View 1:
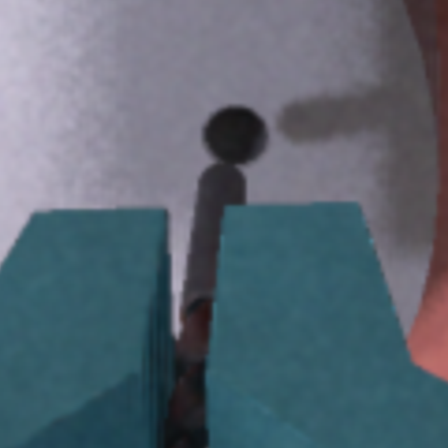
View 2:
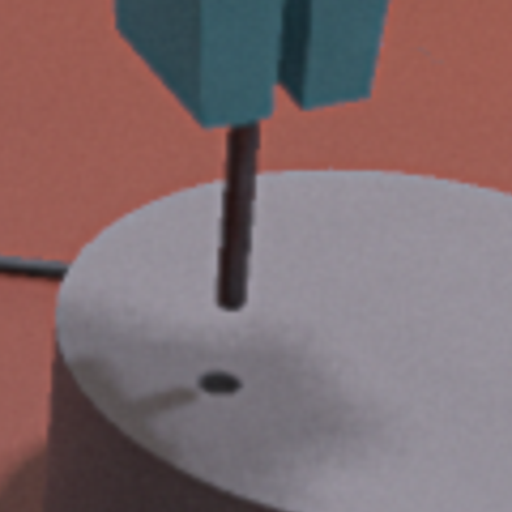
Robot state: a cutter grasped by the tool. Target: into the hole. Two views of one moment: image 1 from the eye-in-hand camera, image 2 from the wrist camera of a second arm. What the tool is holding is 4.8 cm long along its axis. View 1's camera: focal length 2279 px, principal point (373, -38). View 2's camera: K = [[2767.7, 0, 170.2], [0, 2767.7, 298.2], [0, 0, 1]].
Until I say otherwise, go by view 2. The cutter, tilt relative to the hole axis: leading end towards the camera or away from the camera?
Away
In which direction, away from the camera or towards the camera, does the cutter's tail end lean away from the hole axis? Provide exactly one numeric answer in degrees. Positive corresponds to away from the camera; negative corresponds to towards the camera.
-4
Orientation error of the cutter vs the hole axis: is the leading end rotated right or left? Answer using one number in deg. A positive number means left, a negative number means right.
-1
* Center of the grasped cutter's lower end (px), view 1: (222, 183)
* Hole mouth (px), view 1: (236, 136)
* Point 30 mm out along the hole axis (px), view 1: (192, 333)
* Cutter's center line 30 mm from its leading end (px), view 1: (199, 382)
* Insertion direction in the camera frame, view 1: [0.02, -0.29, 0.96]
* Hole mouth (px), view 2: (219, 382)
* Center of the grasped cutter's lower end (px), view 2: (230, 304)
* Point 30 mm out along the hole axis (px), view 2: (246, 118)
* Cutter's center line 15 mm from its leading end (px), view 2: (240, 175)
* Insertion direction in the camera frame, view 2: [-0.08, 0.85, 0.51]
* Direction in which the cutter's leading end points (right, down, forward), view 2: [-0.05, 0.82, 0.57]
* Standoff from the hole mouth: 0.009 m
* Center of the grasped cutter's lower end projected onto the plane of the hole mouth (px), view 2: (222, 384)
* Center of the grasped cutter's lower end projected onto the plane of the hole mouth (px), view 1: (235, 130)
